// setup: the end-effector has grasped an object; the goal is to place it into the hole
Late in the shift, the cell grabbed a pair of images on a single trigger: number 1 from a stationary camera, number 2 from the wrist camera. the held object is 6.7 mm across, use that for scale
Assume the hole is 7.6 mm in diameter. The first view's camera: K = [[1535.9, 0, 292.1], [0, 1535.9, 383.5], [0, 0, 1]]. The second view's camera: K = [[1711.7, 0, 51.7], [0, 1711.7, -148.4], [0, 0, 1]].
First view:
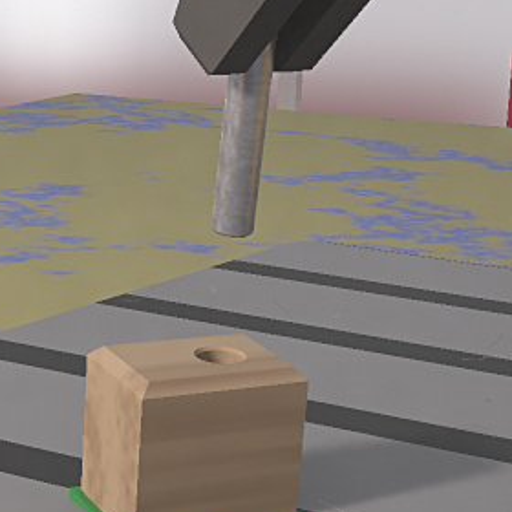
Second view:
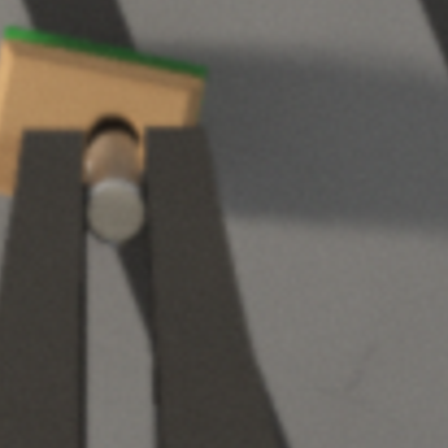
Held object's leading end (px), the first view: (232, 232)
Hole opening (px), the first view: (220, 354)
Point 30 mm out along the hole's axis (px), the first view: (233, 172)
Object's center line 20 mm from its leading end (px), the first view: (246, 106)
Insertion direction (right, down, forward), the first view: [-0.09, 0.94, 0.34]
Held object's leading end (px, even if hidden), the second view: (114, 158)
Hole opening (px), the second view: (114, 142)
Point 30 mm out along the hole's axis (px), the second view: (114, 158)
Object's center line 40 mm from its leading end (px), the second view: (115, 205)
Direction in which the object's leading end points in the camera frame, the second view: [0.03, 0.05, 1.00]
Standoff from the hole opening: 20.7 mm
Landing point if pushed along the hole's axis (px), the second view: (114, 147)
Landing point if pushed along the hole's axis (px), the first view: (222, 356)

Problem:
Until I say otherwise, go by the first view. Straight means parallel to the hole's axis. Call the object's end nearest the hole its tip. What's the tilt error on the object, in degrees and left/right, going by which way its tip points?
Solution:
2° left

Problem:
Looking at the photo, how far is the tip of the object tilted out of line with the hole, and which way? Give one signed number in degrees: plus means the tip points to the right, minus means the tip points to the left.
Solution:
-2°
